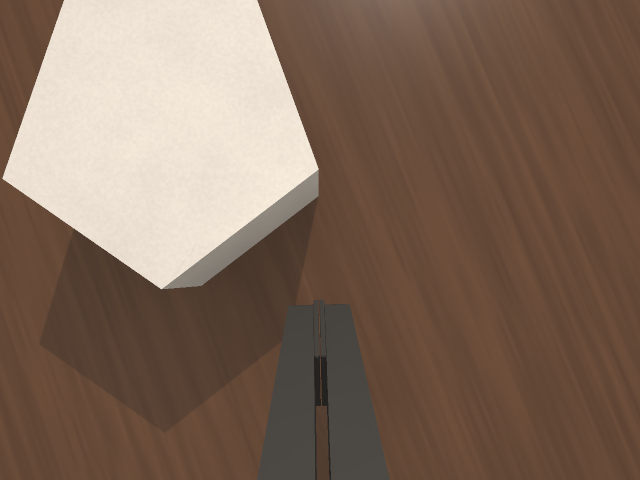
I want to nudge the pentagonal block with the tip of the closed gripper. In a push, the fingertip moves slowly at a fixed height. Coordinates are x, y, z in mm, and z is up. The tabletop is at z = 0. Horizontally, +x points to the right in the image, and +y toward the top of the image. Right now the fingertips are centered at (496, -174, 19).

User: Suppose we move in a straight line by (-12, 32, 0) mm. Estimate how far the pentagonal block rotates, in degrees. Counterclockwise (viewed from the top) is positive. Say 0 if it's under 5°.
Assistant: 14

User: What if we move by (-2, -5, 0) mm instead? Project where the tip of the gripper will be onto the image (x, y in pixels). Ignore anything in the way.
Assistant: (311, 349)

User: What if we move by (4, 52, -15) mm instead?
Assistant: (335, 114)

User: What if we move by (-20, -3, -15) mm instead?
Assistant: (236, 332)
